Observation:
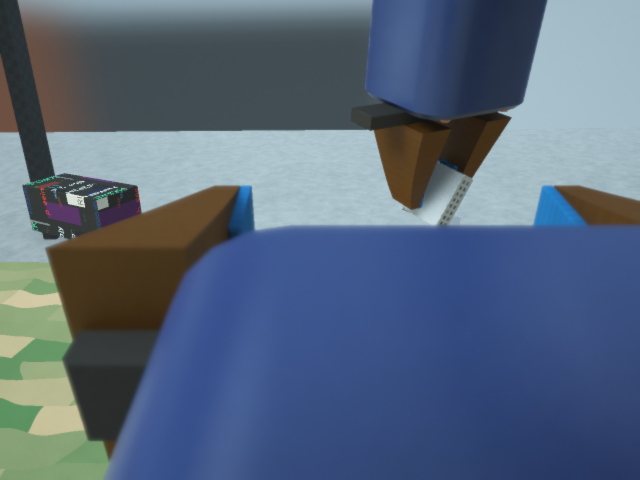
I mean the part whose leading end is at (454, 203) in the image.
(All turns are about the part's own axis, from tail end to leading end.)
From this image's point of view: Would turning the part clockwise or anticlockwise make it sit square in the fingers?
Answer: anticlockwise
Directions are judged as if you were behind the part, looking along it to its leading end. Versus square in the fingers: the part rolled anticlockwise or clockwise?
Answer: anticlockwise
